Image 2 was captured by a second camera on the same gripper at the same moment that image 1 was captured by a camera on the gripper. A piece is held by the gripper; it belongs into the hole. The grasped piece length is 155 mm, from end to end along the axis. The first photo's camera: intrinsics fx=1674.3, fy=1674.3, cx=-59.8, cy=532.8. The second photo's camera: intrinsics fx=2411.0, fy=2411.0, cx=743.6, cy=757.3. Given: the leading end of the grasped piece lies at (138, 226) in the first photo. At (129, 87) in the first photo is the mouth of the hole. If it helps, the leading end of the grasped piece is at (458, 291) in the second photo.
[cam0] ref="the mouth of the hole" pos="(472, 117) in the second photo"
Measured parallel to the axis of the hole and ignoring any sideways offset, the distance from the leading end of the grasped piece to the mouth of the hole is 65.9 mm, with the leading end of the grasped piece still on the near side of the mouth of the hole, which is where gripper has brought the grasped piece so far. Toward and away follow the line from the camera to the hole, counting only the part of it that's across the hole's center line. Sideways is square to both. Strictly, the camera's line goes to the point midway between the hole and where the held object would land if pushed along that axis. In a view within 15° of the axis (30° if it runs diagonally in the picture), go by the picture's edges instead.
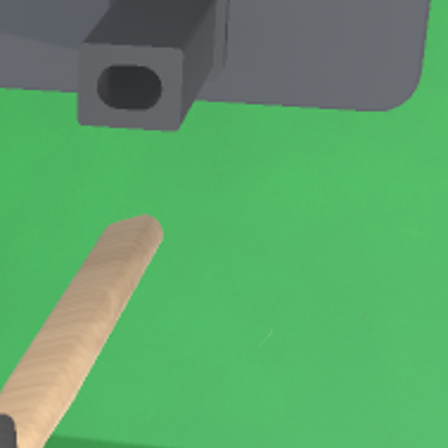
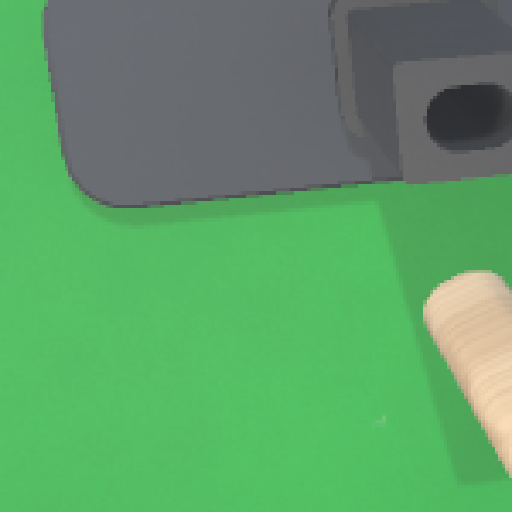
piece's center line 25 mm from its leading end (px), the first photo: (100, 290)
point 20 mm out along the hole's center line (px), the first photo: (105, 124)
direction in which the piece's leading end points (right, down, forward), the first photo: [0.29, -0.48, 0.83]
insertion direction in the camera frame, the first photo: [0.29, -0.52, 0.80]
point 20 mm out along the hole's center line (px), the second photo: (506, 155)
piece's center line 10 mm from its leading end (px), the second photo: (478, 325)
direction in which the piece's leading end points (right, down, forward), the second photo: [-0.29, -0.48, 0.83]
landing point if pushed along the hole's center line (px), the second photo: (354, 140)
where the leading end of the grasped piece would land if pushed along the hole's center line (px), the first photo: (213, 85)
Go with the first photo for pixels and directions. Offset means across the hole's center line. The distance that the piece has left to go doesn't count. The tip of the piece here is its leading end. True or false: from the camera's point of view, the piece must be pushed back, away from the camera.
True
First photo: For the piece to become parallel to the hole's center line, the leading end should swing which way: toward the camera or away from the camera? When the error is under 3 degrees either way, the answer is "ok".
ok
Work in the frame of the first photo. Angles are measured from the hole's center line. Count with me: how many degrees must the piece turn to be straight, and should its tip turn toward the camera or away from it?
2.2 degrees, toward the camera.
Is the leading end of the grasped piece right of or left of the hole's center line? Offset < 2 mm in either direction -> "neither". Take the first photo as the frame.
right
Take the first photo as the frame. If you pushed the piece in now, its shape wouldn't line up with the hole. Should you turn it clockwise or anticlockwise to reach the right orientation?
Turn it clockwise.
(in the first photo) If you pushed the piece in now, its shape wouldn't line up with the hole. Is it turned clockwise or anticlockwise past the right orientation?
It's turned anticlockwise past it.
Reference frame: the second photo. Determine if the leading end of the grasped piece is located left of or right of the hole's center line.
left
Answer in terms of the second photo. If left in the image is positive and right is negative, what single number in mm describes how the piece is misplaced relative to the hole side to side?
+14.7 mm
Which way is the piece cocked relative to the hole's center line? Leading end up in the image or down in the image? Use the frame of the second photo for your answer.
up
